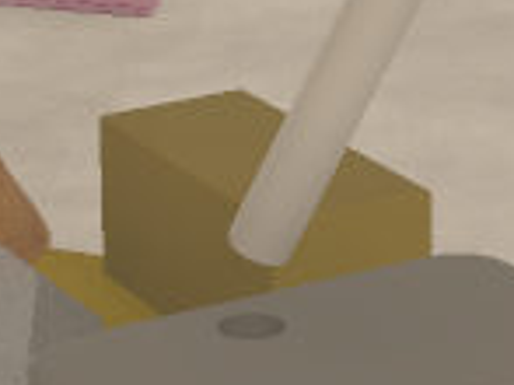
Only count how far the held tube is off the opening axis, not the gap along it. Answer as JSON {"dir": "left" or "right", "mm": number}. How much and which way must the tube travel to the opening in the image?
{"dir": "left", "mm": 1}

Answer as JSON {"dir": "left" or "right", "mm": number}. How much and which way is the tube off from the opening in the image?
{"dir": "right", "mm": 1}

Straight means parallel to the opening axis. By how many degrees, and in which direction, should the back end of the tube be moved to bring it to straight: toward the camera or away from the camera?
3.2°, away from the camera

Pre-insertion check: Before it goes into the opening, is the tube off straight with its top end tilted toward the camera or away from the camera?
Its top end is tilted 3.2° toward the camera.

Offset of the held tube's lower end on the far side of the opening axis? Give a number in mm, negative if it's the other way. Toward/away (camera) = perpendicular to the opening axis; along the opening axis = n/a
5

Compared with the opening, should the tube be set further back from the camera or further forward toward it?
Further forward

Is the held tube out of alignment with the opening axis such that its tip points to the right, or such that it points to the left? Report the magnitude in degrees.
24.4° left

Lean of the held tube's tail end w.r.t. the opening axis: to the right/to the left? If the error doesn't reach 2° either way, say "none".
Right
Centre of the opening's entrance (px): (251, 326)
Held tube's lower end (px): (256, 250)
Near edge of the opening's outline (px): (251, 339)
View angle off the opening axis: 67.1°
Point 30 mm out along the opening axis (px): (250, 167)
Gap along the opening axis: 13 mm
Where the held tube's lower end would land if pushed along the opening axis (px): (256, 315)
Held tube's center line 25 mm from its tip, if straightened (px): (256, 116)
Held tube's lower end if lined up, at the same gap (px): (251, 260)
